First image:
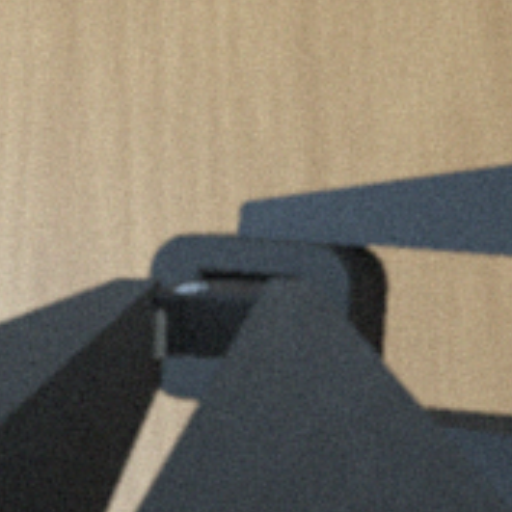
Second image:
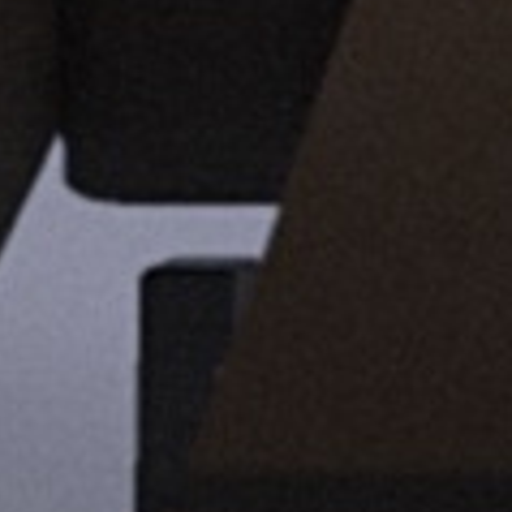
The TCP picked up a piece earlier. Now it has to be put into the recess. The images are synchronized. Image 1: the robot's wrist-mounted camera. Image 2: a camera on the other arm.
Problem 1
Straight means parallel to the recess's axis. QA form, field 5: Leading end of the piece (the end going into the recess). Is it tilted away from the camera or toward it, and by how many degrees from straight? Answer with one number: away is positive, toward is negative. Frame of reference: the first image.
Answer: 16°
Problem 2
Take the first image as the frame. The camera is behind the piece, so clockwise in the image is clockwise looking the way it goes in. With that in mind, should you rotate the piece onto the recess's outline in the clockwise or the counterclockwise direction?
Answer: Rotate it in the clockwise direction.
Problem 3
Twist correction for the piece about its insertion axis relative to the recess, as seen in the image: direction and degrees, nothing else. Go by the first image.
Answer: clockwise 3°
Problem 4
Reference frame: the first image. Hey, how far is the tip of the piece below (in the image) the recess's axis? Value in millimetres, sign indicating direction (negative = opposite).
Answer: 0.0
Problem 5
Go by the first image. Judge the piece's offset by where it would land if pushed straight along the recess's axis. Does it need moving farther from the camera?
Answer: Yes.
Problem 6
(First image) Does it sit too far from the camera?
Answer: No.
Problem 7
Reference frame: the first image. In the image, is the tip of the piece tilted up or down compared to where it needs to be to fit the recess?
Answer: up
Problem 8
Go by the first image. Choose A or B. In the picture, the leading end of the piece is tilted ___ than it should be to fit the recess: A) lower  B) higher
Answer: B
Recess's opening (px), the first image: [248, 307]
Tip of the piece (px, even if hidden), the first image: [233, 309]
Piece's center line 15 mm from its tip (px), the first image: [221, 317]
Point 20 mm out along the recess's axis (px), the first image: [193, 314]
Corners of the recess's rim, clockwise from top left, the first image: [201, 269], [300, 277], [296, 345], [197, 336]
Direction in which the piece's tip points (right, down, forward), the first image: [-0.02, -0.01, 1.00]
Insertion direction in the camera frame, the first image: [0.27, 0.01, 0.96]
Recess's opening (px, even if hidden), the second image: [208, 143]
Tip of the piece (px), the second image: [203, 260]
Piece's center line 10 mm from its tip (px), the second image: [201, 378]
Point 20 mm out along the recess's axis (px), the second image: [213, 360]
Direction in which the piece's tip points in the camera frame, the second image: [0.00, -0.99, 0.12]
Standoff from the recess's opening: 10.0 mm
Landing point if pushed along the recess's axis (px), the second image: [200, 149]
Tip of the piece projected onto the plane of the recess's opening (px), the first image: [259, 305]
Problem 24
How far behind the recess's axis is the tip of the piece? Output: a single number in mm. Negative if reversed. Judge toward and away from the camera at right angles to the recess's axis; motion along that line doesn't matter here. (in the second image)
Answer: -1.8
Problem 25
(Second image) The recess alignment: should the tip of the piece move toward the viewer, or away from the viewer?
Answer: Away
